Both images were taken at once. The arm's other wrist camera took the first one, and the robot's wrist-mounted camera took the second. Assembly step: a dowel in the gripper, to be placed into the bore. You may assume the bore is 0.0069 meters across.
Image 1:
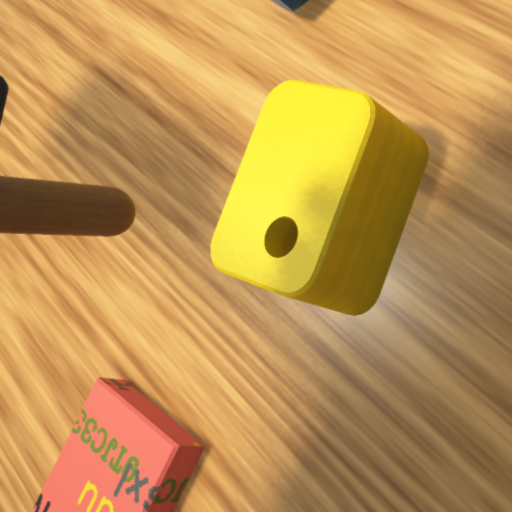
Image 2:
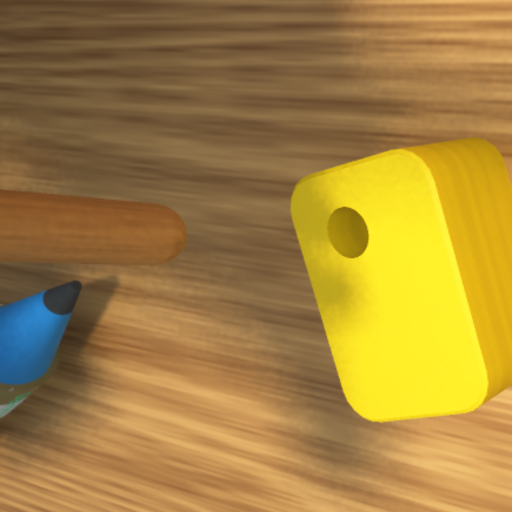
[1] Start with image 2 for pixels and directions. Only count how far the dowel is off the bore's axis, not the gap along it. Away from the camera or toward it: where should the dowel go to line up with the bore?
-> Away from it

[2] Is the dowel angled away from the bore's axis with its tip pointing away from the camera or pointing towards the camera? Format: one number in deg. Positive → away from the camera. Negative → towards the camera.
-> -1
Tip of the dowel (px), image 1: (130, 212)
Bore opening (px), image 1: (280, 237)
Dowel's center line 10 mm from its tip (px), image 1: (53, 207)
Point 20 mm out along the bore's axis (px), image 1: (184, 198)
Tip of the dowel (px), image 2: (179, 236)
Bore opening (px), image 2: (347, 232)
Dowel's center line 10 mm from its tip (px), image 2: (86, 230)
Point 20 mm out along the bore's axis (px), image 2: (230, 264)
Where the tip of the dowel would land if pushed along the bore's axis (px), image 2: (344, 199)
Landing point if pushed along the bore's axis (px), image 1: (266, 260)
